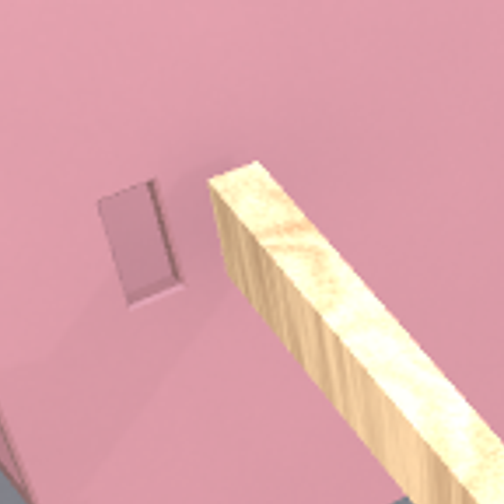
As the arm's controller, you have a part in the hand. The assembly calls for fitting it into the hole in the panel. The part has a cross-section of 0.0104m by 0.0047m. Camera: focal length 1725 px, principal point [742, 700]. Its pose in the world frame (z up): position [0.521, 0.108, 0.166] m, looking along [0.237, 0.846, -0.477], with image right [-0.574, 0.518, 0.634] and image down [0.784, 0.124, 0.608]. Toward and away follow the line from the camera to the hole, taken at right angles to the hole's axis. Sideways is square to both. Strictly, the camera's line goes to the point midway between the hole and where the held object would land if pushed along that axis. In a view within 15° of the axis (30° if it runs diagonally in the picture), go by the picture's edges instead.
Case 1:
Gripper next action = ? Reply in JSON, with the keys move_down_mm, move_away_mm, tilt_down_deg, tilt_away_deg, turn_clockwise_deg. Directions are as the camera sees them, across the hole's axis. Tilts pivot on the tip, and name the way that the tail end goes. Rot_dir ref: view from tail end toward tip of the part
{"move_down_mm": 7.6, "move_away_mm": -3.3, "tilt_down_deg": -4, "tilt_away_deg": -4, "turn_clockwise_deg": 0}
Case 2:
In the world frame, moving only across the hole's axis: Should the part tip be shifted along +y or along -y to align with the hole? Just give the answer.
-y
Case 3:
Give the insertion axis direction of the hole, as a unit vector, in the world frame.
[0.00, 0.00, -1.00]
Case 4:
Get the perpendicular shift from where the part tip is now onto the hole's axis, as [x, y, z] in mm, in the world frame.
[6.3, -5.4, 0.0]
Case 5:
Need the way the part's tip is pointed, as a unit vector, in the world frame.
[-0.10, -0.04, -0.99]
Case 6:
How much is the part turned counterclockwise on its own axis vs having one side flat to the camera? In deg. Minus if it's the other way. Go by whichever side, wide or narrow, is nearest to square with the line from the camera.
-23
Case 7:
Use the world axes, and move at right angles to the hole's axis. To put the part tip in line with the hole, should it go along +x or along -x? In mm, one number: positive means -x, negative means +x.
-6.3
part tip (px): [240, 217]
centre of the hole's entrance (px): [143, 245]
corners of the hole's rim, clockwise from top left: [100, 203], [154, 182], [183, 285], [132, 306]
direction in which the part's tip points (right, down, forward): [-0.60, -0.69, 0.41]
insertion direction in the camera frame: [-0.63, -0.61, 0.48]
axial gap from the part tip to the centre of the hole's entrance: 2.1 mm
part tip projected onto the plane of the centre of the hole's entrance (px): [228, 206]
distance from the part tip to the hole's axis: 8.3 mm
